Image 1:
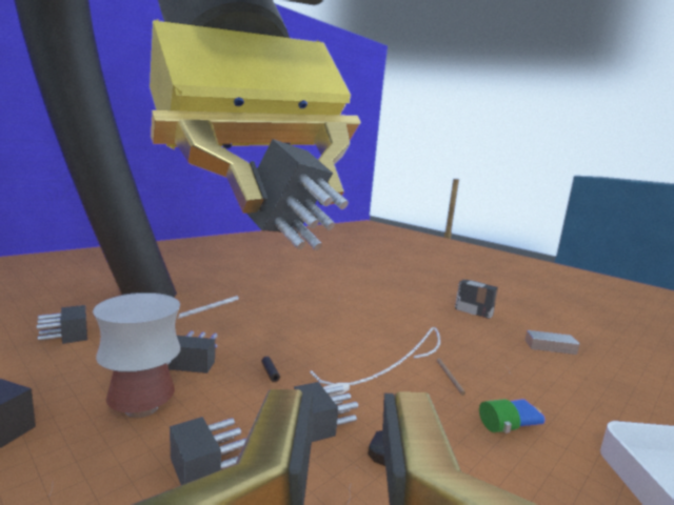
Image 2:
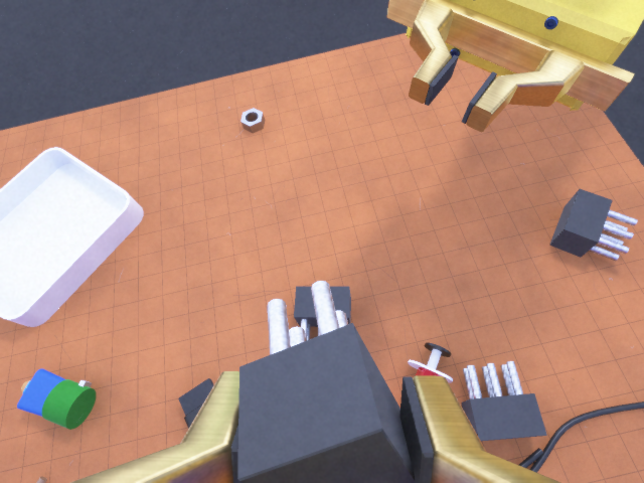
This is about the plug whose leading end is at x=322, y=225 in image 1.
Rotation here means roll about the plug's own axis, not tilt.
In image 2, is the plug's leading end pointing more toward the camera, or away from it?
away

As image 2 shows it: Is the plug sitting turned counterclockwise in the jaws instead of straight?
yes

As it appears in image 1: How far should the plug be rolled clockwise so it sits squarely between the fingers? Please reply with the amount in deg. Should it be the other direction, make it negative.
-22

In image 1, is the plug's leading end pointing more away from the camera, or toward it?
toward
